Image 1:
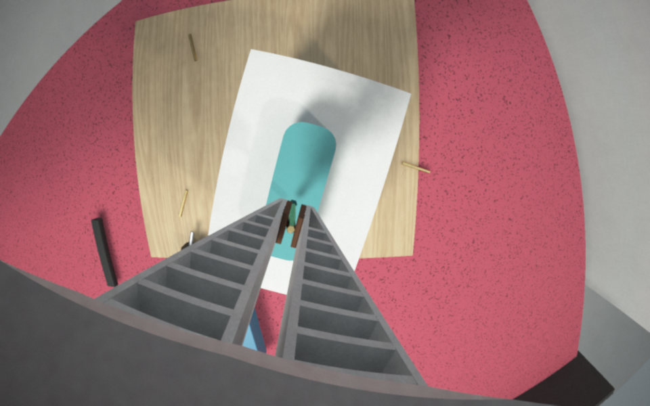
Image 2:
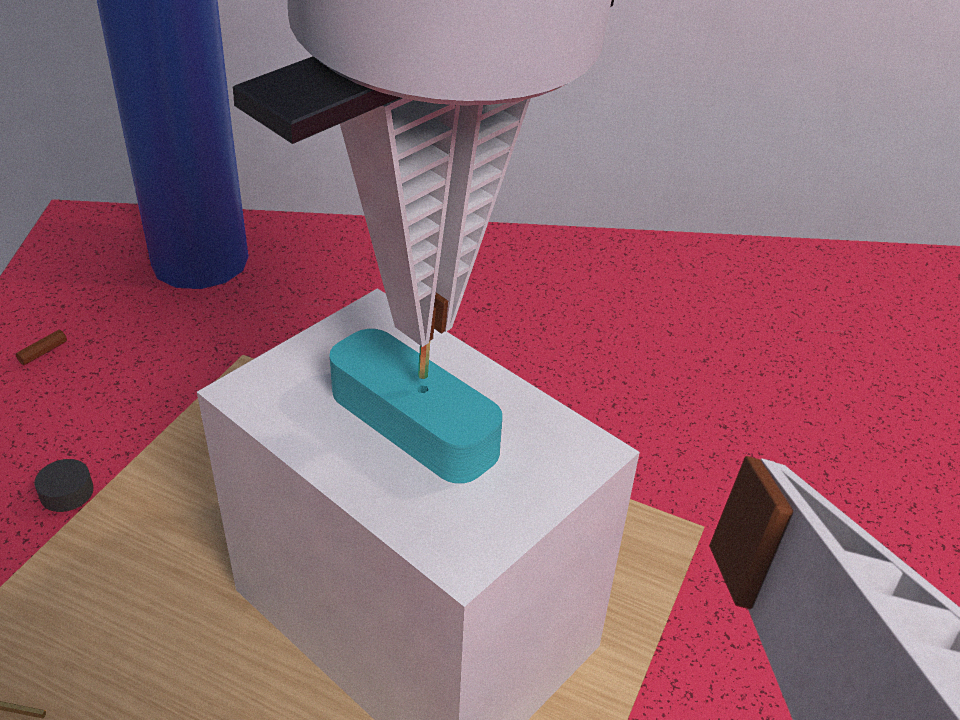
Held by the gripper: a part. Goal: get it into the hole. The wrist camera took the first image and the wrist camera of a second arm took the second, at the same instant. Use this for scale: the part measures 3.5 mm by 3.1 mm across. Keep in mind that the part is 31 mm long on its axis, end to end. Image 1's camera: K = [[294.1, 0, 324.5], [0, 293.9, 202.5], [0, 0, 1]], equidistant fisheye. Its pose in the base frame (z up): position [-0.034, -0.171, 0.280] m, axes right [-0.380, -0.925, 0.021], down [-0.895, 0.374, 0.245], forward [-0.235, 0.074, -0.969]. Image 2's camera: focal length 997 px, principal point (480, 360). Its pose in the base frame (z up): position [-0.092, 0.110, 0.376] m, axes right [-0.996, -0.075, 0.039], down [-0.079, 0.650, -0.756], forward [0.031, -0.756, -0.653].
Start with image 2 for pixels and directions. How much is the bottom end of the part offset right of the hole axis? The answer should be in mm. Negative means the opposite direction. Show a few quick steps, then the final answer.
Tip at (422, 376), hole at (422, 389)
Gap along the axis ≈ 5.8 mm
Pushed straight in, it lands at (422, 388)
Its miss has a component of 0.2 px right
Scale that way ≈ 2.87 px/mm
Offset = 0.2 / 2.87 = 0.1 mm
=> 0.1

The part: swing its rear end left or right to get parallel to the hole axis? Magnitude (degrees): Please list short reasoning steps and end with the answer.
Tip at (422, 376)
10 mm back along its center line: (424, 353)
If it were straight, that would be at (422, 354)
The difference has a component of 1.4 px right
At about 2.96 px/mm, that's 1.4 / 2.96 = 0.5 mm
Its rear end leans asin(0.5 / 10) = 3° that way, so its tip points left
=> 3° left

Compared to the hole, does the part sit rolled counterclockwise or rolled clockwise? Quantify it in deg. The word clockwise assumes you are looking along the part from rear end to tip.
Can't tell exactly from this view: probably between 20° clockwise and 13° counterclockwise. I'd look again from closer, or from another side.

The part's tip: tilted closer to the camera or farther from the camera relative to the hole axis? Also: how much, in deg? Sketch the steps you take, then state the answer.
Tip at (422, 376)
10 mm back along its center line: (424, 353)
If it were straight, that would be at (422, 354)
The difference has a component of 0.9 px farther from the camera
At about 1.92 px/mm, that's 0.9 / 1.92 = 0.5 mm
Its rear end leans asin(0.5 / 10) = 3° that way, so its tip points closer to the camera
=> 3° closer
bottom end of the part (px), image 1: (292, 206)
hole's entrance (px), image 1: (293, 203)
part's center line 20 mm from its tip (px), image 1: (291, 220)
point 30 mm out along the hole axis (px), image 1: (286, 222)
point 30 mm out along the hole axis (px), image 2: (422, 322)
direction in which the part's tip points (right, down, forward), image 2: [-0.09, 0.79, 0.61]
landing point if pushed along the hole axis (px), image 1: (293, 203)

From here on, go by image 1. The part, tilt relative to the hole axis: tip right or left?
left
